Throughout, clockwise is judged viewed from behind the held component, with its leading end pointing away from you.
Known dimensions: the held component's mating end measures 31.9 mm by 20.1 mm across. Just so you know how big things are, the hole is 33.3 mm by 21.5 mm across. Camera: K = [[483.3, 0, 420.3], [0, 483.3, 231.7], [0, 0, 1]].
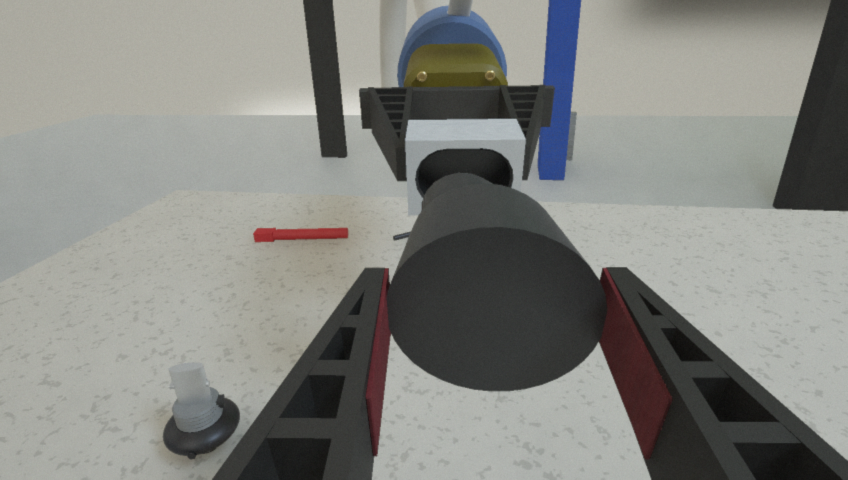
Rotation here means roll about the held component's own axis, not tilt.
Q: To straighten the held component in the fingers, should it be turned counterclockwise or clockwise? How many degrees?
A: 31° counterclockwise

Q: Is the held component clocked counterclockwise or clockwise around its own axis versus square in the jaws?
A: Clockwise
